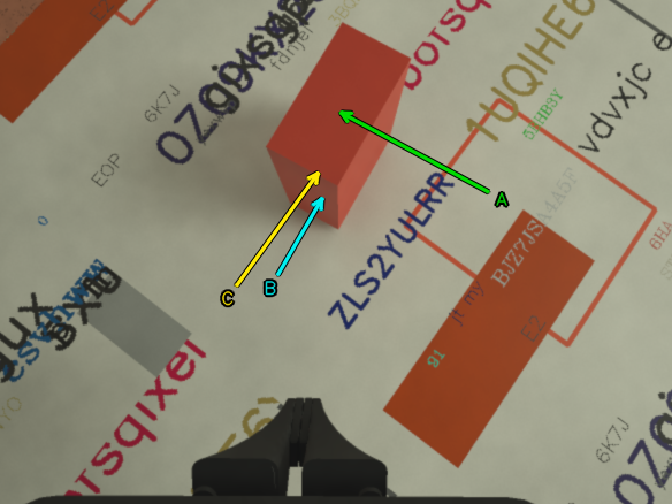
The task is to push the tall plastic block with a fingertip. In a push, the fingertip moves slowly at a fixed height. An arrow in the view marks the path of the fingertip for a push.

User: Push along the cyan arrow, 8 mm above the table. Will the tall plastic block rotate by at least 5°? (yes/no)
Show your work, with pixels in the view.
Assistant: The push goes from [278, 274] to [321, 199].
In the view, it goes mostly up.
The center of mass is at [340, 143]. Projected to the push's height, it's at [340, 167].
The push's line passes through the center of mass.
Pushing up, through the center of mass, slides it with almost no turn.
Answer: no
